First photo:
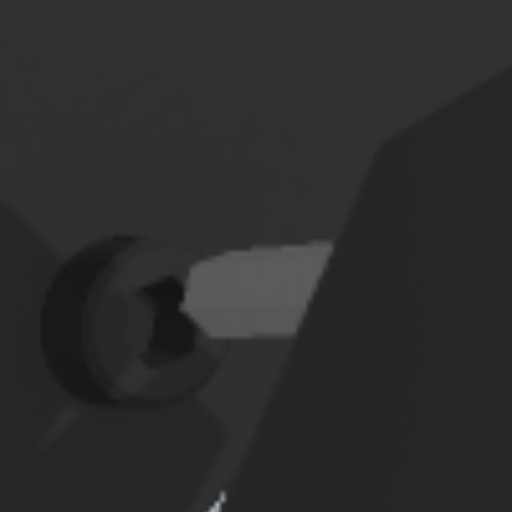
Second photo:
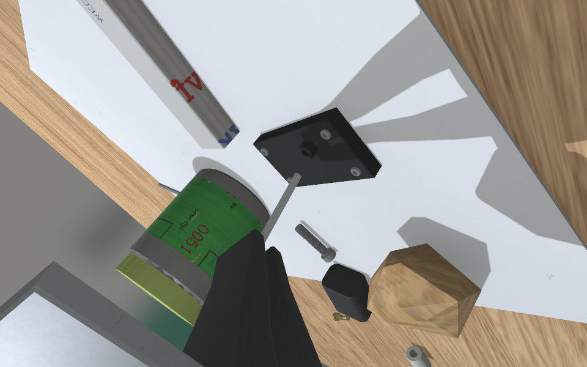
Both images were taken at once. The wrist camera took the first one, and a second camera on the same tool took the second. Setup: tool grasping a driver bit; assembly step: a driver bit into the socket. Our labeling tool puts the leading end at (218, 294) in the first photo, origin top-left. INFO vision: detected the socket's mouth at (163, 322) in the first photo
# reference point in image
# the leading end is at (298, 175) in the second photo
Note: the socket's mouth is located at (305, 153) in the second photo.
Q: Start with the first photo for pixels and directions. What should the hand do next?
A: Swing the driver bit's tail end 6° away from the camera, pivoting on its leading end. Shift the driver bit 1.2 mm down in the image and 2.8 mm away from the camera. Then slide it straight in.
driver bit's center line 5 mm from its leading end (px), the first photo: (269, 291)
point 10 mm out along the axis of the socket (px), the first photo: (281, 327)
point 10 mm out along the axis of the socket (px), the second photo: (292, 170)
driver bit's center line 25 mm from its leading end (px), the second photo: (269, 227)
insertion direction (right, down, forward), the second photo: [0.53, -0.73, 0.44]
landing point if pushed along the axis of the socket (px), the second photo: (310, 158)
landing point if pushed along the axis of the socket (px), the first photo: (106, 291)
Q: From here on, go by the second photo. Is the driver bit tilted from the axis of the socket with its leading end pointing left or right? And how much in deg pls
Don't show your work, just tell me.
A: left, 6°
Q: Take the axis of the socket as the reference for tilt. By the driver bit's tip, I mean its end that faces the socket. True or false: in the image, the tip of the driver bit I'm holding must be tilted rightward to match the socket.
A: True
